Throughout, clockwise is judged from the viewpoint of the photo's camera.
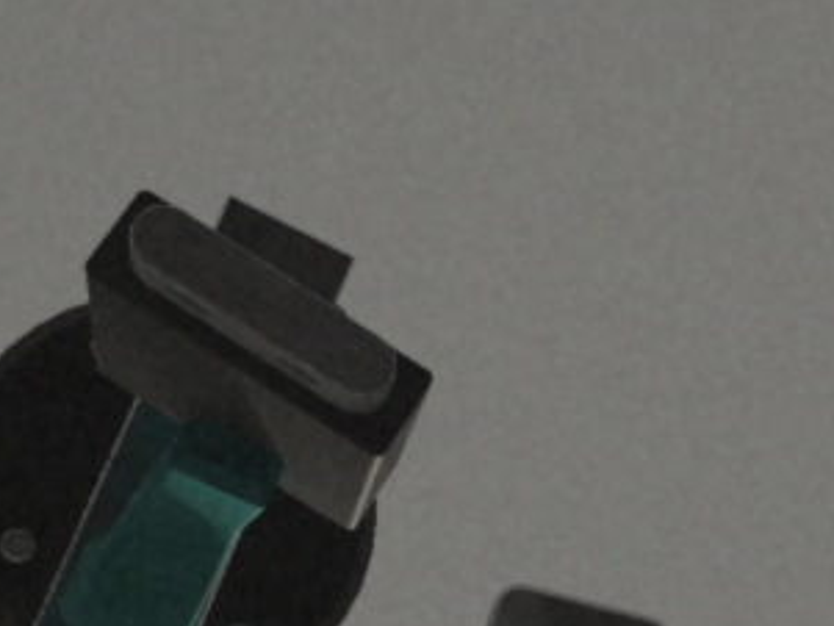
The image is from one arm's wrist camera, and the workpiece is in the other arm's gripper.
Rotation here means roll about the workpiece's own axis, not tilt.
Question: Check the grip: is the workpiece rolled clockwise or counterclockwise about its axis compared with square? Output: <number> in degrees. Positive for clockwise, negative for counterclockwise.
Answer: 11
